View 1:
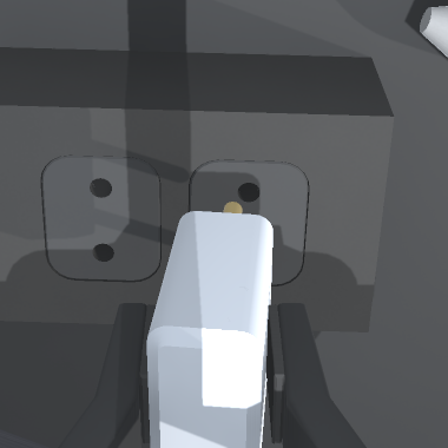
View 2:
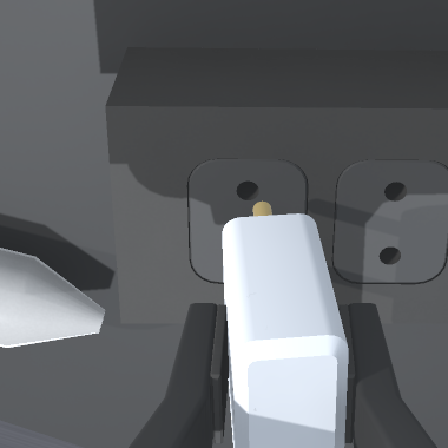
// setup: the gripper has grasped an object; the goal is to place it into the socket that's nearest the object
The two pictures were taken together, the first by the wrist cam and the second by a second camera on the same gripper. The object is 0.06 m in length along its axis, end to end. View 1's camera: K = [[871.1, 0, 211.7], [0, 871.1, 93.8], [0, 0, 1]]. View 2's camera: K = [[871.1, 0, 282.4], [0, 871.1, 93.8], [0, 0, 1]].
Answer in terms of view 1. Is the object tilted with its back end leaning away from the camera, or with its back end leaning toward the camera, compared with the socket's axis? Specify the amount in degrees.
Toward, 0.8°

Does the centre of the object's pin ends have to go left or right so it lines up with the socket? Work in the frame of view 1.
Right

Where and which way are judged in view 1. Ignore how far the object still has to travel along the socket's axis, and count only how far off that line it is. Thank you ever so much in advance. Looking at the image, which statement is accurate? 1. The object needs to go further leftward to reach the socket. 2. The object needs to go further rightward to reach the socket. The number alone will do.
2

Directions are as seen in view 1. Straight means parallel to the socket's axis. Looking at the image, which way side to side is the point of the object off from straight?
Right

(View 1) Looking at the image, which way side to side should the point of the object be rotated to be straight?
Left

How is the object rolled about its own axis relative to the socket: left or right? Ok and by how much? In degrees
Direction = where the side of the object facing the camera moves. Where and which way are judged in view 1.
Left, 1.2°
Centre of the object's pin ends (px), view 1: (232,242)
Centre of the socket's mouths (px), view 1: (247,225)
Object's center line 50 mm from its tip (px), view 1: (209,389)
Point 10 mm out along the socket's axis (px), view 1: (247,248)
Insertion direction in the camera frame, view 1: [0.02, -0.41, 0.91]
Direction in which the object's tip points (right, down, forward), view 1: [0.11, -0.40, 0.91]
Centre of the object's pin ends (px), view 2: (262,241)
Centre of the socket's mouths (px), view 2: (247,223)
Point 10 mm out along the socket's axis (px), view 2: (247,246)
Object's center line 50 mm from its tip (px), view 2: (286,394)
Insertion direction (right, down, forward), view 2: [-0.02, -0.42, 0.91]
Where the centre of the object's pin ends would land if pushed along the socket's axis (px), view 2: (262,223)
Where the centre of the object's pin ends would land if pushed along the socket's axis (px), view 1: (232,225)

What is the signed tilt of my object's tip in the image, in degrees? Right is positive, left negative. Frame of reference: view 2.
-5.1°
